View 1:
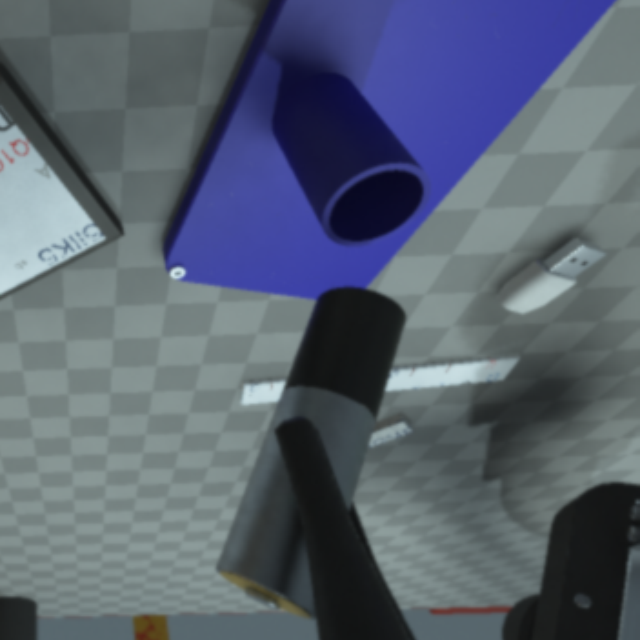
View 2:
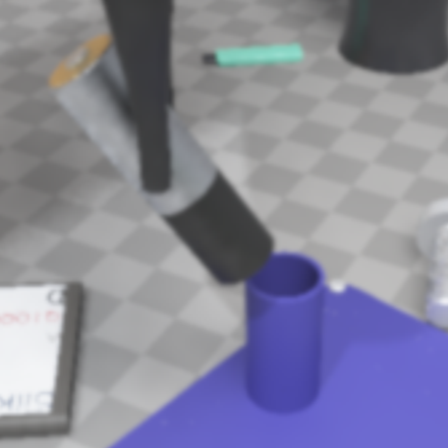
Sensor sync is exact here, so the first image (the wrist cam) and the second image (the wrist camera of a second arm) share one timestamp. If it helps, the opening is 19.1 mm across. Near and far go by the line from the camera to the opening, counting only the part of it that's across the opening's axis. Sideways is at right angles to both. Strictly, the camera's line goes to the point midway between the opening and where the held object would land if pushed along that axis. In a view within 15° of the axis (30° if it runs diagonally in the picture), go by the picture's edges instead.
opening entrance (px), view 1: (375, 207)
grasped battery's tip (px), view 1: (359, 310)
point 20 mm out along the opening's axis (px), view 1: (415, 269)
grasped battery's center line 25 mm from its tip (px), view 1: (327, 406)
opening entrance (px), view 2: (284, 275)
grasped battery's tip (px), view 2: (245, 259)
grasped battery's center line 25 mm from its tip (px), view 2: (187, 189)
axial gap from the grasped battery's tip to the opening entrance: 15.6 mm
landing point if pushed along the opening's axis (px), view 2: (246, 307)
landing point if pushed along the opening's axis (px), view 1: (335, 264)

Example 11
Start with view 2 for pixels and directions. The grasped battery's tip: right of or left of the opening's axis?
left

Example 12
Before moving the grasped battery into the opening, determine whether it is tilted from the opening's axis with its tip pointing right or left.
right

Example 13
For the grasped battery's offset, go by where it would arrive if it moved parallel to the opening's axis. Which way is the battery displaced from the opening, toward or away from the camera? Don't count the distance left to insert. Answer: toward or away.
toward

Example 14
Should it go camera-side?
No.

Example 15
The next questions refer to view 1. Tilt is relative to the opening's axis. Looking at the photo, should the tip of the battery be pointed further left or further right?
It should be pointed further left.

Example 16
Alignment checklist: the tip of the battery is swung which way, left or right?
right
